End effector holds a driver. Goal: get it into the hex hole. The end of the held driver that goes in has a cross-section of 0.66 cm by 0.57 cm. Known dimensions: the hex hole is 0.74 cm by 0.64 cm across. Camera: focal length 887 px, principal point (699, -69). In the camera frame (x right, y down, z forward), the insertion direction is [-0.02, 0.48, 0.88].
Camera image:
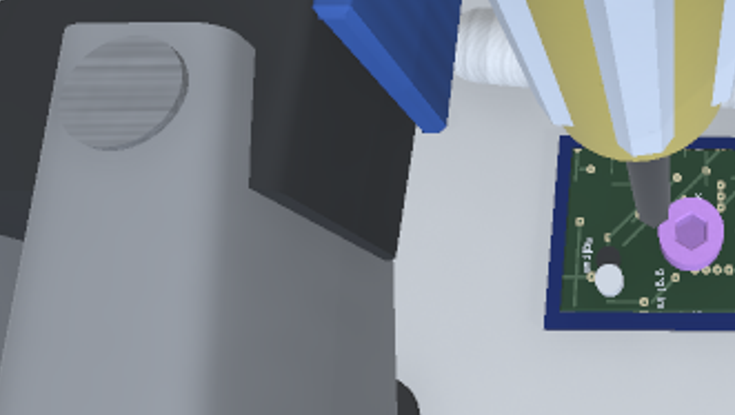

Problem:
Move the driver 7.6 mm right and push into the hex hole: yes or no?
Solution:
Yes. It's already straight, so go ahead.

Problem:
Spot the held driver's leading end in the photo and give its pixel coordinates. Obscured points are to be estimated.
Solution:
(654, 211)

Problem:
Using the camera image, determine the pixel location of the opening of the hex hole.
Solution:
(691, 230)

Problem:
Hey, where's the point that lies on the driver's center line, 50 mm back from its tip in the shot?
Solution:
(646, 149)

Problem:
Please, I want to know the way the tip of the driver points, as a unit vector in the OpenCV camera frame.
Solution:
[-0.02, 0.46, 0.89]

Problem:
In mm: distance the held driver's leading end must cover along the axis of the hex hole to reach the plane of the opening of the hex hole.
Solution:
Unclear from nearly end-on: about 5 to 26 mm. A look from the side would help.

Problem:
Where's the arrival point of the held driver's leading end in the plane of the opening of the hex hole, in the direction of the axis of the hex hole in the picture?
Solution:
(656, 231)

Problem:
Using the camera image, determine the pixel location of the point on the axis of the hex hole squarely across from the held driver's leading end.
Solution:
(692, 209)

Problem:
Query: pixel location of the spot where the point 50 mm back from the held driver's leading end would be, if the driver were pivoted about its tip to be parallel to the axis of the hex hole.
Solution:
(645, 142)
